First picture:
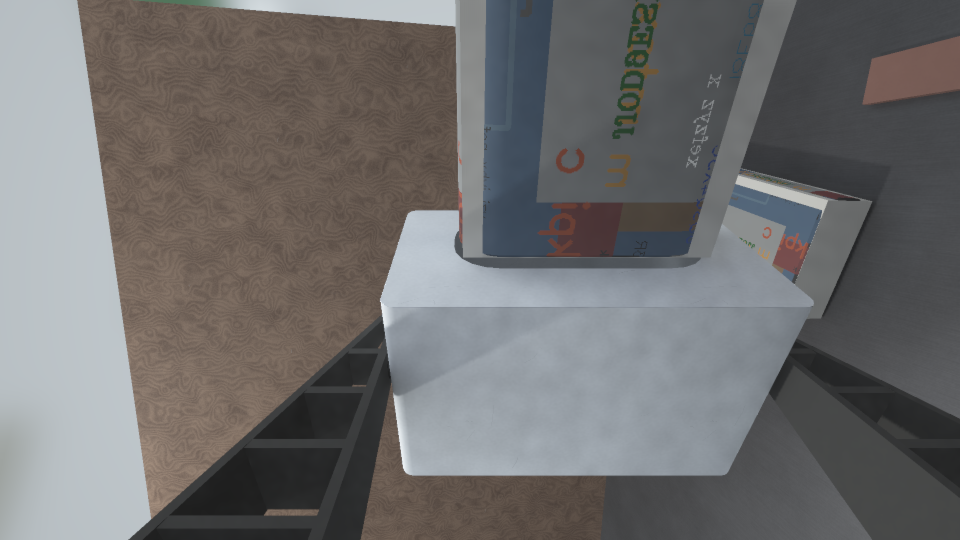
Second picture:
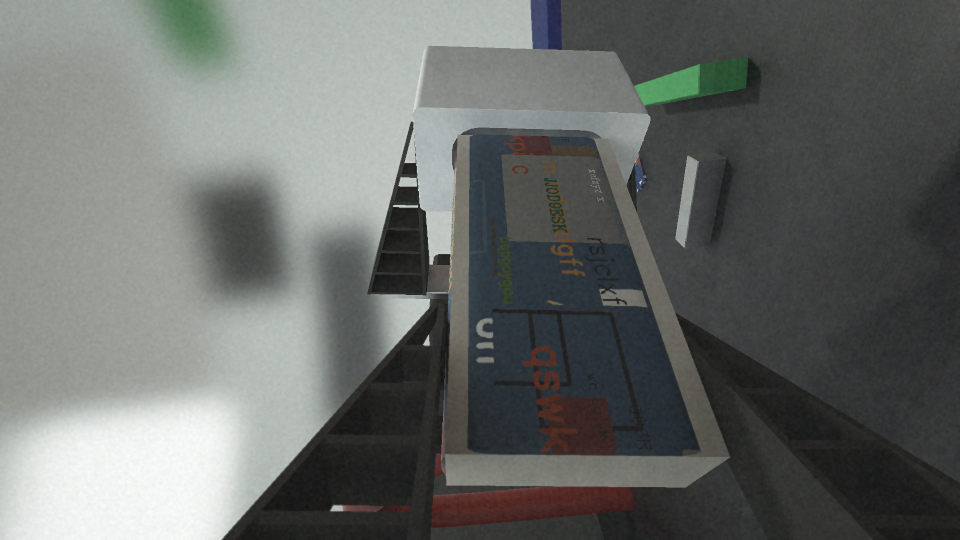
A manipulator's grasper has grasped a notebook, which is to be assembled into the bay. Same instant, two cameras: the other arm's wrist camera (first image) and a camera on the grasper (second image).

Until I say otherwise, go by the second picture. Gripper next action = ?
It's lined up and straight, so slide it straight in.
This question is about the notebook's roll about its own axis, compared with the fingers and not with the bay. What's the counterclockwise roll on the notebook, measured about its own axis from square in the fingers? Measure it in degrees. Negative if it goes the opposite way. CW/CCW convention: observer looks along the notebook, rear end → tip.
0.0
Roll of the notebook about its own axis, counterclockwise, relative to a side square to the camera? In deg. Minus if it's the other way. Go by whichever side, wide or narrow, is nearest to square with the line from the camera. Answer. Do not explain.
-14.5
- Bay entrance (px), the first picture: (573, 241)
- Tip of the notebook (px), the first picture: (574, 236)
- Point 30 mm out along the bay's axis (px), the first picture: (591, 114)
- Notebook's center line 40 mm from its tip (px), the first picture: (600, 53)
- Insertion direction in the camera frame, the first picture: [0.00, 0.85, 0.52]
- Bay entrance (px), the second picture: (527, 159)
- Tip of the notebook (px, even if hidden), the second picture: (528, 161)
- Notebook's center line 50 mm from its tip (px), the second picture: (542, 255)
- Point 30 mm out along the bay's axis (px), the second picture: (535, 209)
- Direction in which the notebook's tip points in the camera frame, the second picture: [0.00, -0.76, 0.65]
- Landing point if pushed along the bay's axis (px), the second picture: (527, 159)
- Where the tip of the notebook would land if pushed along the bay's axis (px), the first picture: (573, 241)
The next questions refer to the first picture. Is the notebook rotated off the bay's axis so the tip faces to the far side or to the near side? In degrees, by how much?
0.0°
